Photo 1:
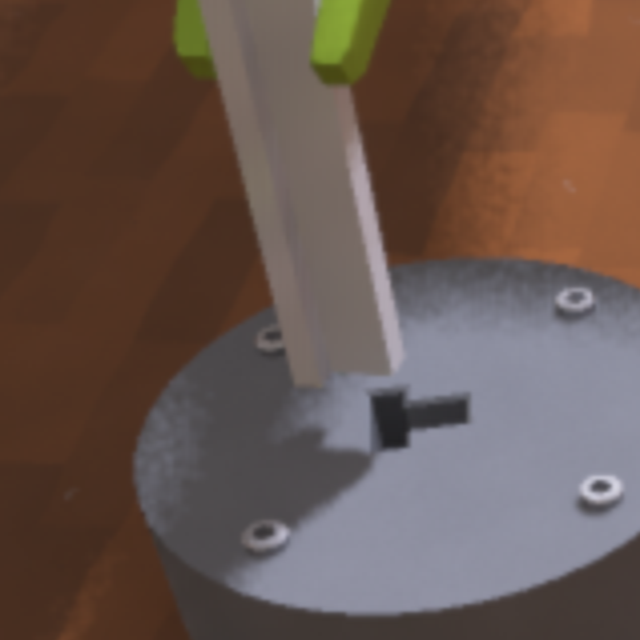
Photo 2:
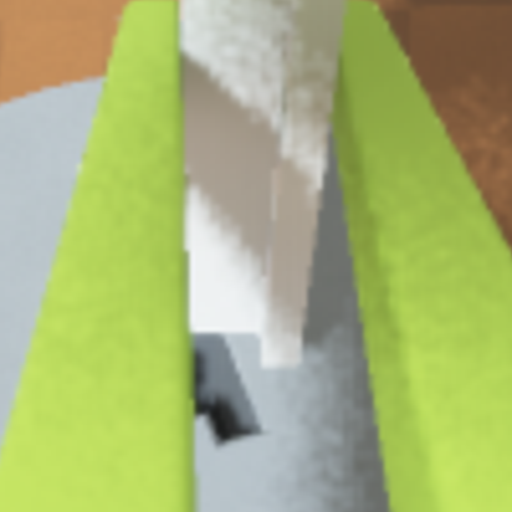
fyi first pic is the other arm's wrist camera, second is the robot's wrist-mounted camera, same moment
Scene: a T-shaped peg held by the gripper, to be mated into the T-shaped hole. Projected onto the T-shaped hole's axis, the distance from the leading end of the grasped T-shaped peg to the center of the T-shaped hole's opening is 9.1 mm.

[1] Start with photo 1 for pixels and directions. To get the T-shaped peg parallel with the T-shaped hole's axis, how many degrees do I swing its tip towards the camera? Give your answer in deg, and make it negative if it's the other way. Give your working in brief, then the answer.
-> If it were straight, the T-shaped peg would be seen about 56° from end-on
It's seen about 58° from end-on
Its back end leans 58 - 56 = 2° further from the camera, so its tip points nearer to the camera
So: -2
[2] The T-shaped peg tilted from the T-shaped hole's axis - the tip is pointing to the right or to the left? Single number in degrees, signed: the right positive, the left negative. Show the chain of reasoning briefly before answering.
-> Tip at [355, 365]
30 mm back along its center line: [302, 127]
If it were straight, that would be at [295, 133]
The difference has a component of 7.5 px to the right
At about 9.62 px/mm, that's 7.5 / 9.62 = 0.8 mm
Its back end leans asin(0.8 / 30) = 2° that way, so its tip points to the left
So: -2
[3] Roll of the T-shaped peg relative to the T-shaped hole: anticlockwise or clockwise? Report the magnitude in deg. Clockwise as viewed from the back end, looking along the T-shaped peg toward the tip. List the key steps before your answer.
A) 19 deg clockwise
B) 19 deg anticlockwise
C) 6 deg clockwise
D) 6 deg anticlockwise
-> Across its tip, its midline runs from [311, 361] to [399, 368]
Matched to the T-shaped hole, that would run from [308, 370] to [402, 360]
So it's rolled about 19° clockwise
So: A
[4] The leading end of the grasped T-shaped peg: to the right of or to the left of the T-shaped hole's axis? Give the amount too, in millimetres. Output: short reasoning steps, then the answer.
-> Tip at [355, 365], T-shaped hole at [417, 414]
Gap along the axis ≈ 9.1 mm
Pushed straight in, it lands at [371, 427]
Its miss has a component of 48.1 px to the left
Scale that way ≈ 8.5 px/mm
Offset = 48.1 / 8.5 = 5.7 mm
So: left, 5.7 mm
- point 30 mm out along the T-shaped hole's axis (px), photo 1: [366, 195]
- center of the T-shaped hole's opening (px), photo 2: [180, 390]
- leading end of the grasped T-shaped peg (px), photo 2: [235, 312]
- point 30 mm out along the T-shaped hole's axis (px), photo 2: [186, 221]
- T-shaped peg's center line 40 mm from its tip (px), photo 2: [252, 71]
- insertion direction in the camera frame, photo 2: [-0.01, 0.62, 0.78]
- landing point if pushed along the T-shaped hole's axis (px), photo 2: [231, 360]
